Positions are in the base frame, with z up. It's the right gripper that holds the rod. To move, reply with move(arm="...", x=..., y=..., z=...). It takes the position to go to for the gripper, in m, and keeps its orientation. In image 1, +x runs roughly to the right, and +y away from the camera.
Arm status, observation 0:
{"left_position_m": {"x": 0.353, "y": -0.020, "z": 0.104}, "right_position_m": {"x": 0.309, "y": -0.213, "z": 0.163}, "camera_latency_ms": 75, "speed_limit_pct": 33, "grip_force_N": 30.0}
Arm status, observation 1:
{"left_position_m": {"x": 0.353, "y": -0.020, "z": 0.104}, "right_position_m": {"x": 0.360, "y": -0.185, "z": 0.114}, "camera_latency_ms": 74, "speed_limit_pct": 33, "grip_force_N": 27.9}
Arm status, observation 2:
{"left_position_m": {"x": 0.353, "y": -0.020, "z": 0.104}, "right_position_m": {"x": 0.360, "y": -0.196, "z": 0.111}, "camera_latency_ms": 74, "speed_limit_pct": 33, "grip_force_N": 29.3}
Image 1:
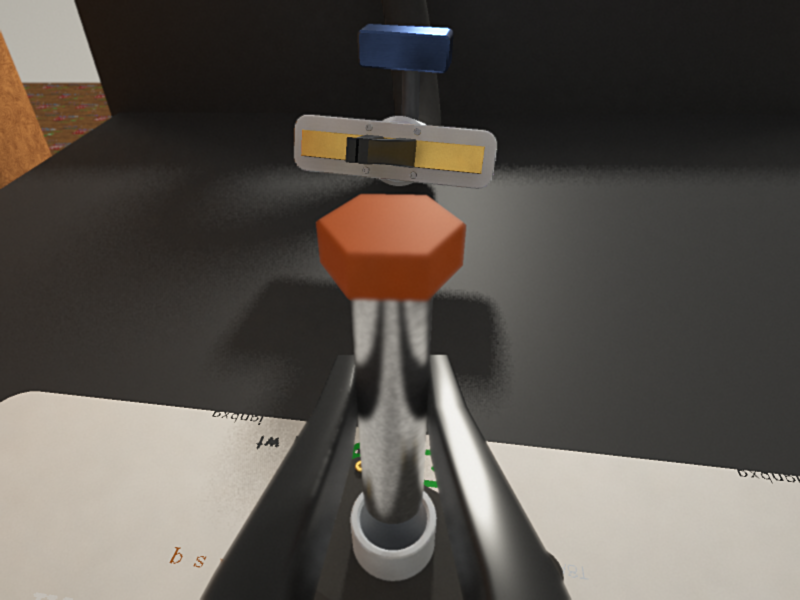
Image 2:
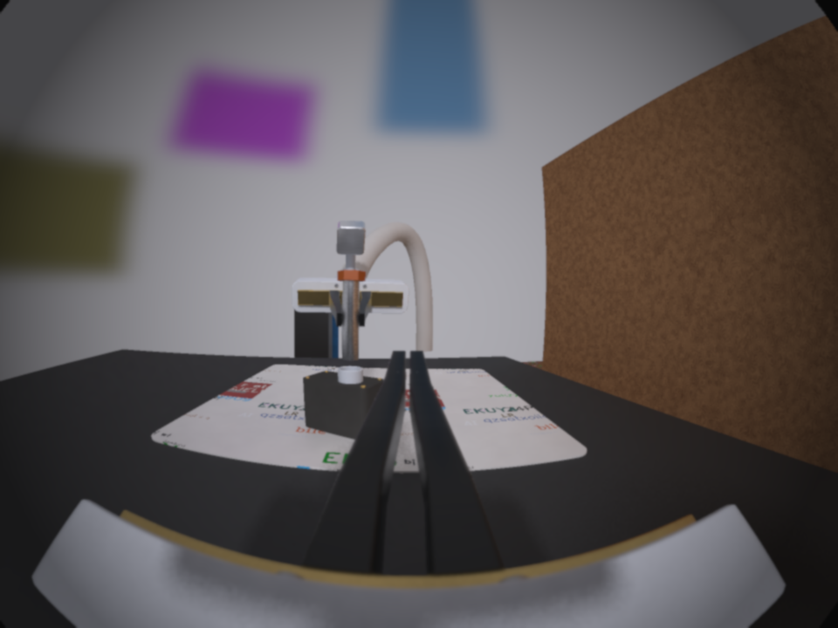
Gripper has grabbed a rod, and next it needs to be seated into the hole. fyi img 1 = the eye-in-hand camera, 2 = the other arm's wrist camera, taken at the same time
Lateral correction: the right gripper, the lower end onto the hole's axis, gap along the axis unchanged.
move(arm="right", x=0.360, y=-0.196, z=0.111)
